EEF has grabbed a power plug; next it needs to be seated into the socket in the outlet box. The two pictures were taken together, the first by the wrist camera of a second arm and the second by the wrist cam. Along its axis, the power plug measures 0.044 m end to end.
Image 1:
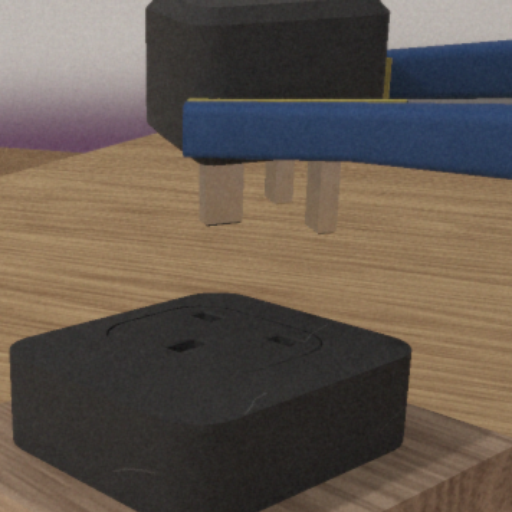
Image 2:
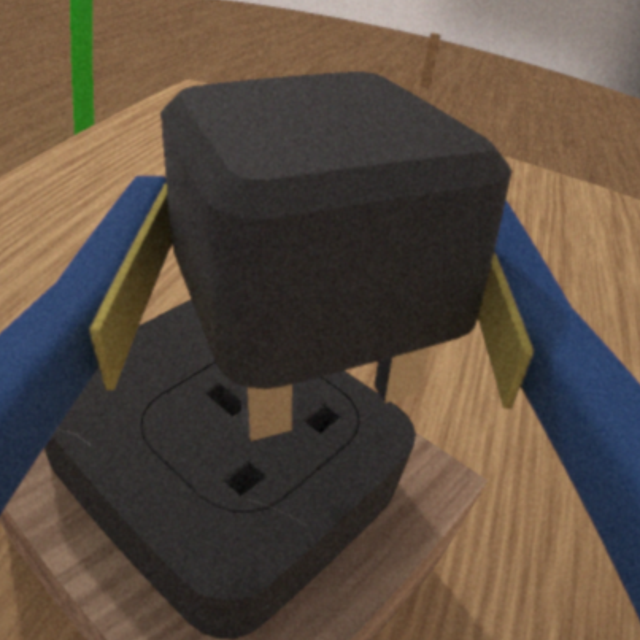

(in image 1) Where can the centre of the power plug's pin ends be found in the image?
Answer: [255, 219]
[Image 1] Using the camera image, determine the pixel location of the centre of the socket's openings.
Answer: [212, 336]
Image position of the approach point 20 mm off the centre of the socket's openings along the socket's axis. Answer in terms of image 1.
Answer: [215, 242]
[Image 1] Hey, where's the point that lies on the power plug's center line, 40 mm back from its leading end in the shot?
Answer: [261, 16]
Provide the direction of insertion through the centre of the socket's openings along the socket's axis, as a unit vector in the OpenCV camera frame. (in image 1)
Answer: [0.02, 0.94, 0.34]
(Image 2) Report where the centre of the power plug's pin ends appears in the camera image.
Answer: [310, 369]
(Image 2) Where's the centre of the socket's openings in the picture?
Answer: [252, 419]
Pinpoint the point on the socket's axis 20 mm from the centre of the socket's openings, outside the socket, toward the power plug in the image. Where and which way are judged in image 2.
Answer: [258, 346]
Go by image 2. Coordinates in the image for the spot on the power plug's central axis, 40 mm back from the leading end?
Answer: [321, 140]
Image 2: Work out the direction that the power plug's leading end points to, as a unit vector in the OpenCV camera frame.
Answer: [-0.03, 0.82, 0.58]
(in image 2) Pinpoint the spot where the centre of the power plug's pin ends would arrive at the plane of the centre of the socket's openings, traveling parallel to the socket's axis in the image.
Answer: [296, 453]
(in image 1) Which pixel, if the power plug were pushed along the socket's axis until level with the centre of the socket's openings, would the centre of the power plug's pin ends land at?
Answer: [251, 325]
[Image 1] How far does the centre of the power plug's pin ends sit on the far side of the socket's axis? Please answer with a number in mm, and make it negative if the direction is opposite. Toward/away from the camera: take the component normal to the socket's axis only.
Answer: +9
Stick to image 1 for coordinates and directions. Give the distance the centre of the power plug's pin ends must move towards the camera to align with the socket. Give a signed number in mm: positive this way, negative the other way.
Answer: +9
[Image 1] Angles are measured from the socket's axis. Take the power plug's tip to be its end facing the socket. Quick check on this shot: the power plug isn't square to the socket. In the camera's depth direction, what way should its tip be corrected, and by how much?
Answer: Toward the camera, 5°
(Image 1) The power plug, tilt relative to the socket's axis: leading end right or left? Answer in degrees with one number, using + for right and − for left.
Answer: 0
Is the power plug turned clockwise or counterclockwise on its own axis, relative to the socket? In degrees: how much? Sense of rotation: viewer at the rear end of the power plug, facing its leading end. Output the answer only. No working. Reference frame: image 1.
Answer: clockwise, 27°
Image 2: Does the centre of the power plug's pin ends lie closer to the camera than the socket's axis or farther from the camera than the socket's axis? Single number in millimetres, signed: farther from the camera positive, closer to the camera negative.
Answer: -7
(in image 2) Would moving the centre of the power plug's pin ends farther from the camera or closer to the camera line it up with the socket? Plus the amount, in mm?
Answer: farther, 7 mm
